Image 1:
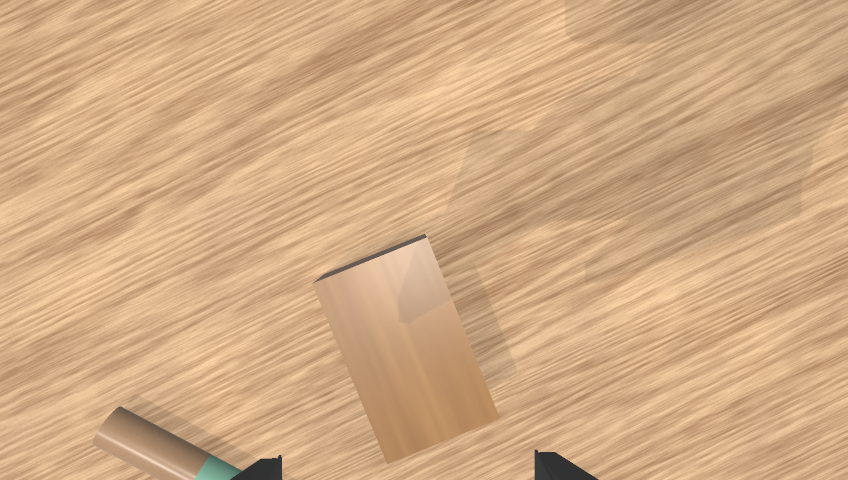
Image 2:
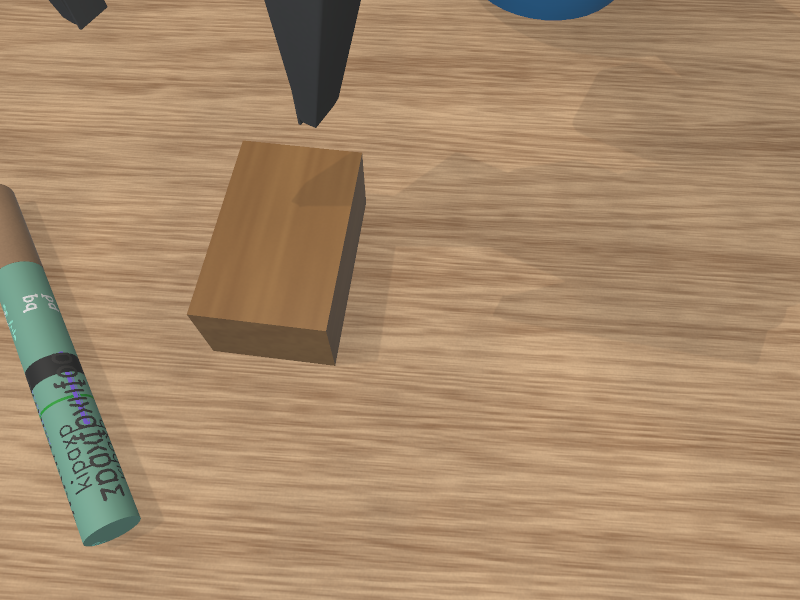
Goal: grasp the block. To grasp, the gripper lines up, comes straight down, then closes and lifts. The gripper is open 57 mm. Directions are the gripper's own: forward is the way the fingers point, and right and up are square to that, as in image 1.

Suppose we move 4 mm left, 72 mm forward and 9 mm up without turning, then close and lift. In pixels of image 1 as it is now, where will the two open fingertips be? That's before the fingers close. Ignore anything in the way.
(315, 354) and (478, 351)

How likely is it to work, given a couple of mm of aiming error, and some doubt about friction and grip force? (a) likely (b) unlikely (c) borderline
b
